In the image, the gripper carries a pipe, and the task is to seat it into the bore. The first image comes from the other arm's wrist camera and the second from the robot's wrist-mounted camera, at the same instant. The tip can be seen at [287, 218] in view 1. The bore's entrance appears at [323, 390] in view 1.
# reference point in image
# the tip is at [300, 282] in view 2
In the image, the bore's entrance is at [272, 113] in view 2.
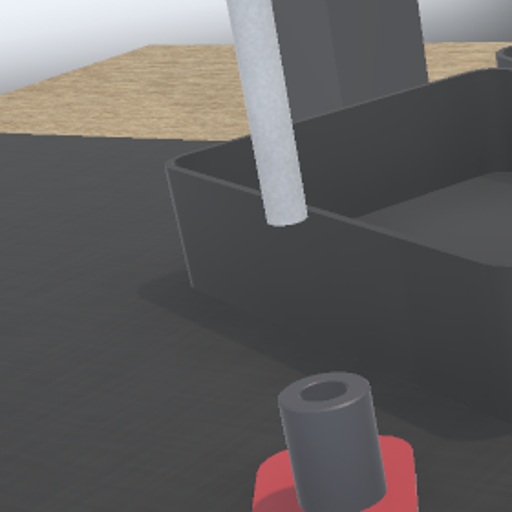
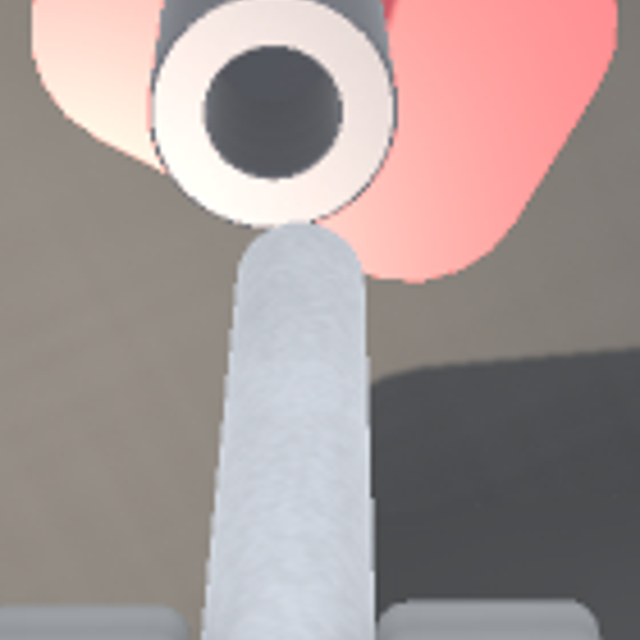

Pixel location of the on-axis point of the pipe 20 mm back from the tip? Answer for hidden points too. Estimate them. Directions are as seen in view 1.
[268, 112]
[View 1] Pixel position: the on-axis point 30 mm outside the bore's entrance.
[296, 246]
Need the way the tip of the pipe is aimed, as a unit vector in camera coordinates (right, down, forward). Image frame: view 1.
[0.11, 0.88, 0.47]
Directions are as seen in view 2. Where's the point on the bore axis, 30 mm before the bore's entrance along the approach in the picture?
[274, 255]
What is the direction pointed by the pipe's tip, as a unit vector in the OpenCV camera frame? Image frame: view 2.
[0.03, -0.42, 0.91]
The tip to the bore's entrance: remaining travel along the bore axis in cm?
3.5 cm
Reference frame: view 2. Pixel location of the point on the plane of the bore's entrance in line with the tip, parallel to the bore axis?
[294, 110]
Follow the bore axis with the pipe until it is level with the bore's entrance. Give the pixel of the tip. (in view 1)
[319, 388]
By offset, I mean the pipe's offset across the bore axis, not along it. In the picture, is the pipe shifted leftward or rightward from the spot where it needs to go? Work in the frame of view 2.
It's shifted rightward.
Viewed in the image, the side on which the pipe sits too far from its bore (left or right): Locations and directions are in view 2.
Right
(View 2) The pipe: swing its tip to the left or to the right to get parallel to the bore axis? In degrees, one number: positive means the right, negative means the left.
-1
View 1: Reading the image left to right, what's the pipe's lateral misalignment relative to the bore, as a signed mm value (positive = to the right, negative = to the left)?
-1 mm
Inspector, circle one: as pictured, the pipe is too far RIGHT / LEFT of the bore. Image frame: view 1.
Left
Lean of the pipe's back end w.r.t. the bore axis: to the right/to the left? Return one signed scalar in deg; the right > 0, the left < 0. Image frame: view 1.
0
